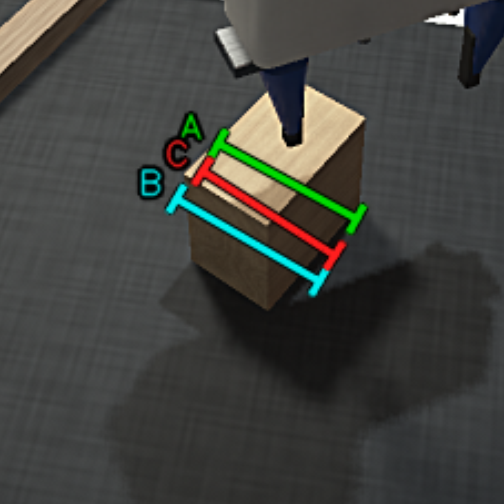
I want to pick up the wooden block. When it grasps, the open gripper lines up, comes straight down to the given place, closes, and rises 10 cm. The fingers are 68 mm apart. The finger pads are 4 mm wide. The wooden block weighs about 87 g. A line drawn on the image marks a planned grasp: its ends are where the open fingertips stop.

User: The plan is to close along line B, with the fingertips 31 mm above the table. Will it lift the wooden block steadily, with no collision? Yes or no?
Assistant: Yes
